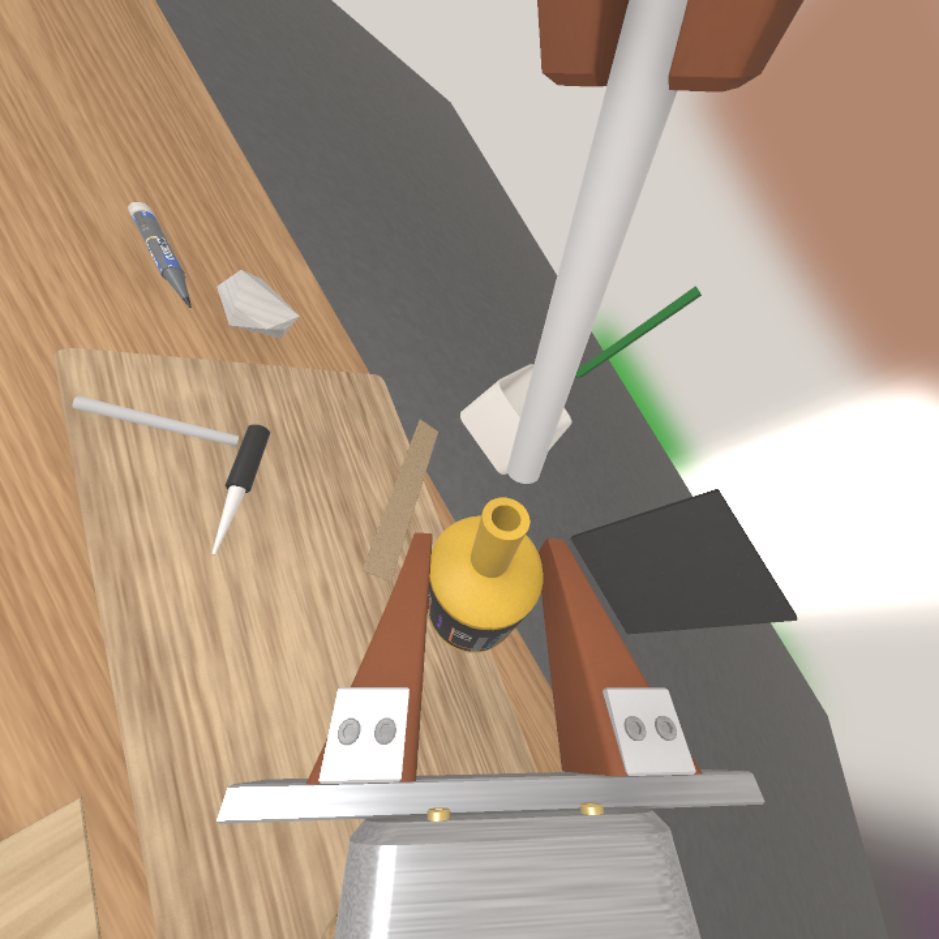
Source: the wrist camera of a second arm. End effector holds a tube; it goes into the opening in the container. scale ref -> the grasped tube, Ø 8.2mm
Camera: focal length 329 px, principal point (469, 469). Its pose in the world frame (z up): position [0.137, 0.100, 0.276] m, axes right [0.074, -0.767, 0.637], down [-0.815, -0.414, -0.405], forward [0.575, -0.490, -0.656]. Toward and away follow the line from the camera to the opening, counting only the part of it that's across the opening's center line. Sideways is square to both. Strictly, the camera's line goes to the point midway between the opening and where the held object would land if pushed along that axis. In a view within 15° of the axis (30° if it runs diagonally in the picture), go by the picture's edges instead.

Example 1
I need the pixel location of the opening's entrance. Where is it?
(506, 517)
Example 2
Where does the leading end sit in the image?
(523, 472)
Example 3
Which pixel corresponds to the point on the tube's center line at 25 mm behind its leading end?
(550, 381)
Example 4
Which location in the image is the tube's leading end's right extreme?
(538, 477)
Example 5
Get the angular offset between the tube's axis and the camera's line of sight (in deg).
49°
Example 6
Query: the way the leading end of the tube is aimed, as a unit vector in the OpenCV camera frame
[-0.11, 0.73, 0.68]
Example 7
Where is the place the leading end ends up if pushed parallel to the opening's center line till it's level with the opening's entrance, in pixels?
(505, 518)
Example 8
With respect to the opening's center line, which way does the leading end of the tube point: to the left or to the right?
Right
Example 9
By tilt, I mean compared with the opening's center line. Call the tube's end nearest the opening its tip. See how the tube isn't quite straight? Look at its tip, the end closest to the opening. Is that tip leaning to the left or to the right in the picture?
Right
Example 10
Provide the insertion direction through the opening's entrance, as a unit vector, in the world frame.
[-0.06, -0.55, -0.83]
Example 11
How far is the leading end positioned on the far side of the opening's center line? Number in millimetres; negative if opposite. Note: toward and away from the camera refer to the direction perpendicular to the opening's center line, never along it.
-0.3
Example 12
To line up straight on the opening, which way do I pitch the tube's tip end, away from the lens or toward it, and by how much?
Away from the lens, 8°
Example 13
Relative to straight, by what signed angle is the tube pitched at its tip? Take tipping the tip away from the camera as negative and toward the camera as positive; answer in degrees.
+8°
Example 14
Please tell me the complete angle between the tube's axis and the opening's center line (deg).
9°
